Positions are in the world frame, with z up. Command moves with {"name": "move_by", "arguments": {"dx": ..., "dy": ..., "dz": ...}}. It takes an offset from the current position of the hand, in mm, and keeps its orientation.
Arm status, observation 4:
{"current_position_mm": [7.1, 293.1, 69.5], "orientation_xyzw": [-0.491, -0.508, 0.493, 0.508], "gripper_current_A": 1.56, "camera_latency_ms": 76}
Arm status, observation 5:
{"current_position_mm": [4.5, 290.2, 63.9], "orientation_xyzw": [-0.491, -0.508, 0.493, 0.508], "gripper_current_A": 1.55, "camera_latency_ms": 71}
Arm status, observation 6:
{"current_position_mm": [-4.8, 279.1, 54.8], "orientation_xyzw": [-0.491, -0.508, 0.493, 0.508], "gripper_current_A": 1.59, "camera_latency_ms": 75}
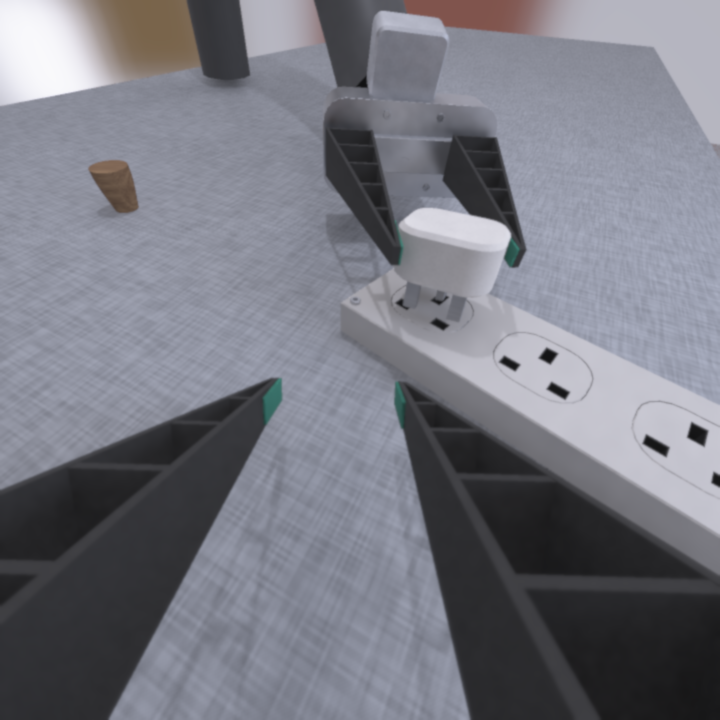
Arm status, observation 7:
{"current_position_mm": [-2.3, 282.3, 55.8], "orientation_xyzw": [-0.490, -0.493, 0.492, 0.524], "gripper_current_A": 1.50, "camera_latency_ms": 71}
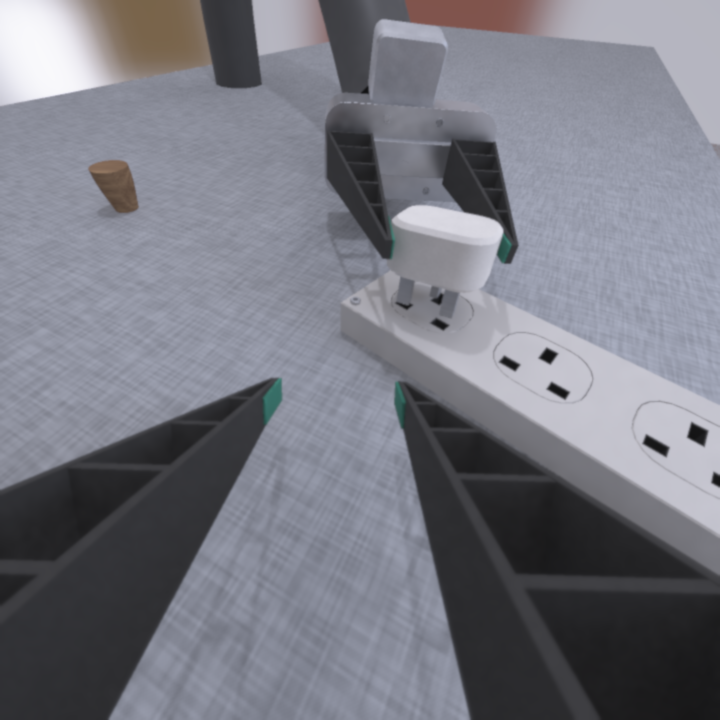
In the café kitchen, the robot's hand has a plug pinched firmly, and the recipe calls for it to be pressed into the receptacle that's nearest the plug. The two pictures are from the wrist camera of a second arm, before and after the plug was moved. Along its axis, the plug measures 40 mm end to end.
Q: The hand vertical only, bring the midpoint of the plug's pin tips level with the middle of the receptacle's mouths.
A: {"name": "move_by", "arguments": {"dx": 0.0, "dy": 0.0, "dz": -4.3}}
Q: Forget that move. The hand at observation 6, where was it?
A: [-4.8, 279.1, 54.8]
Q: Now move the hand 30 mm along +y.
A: {"name": "move_by", "arguments": {"dx": 0.0, "dy": 30.0, "dz": 0.0}}
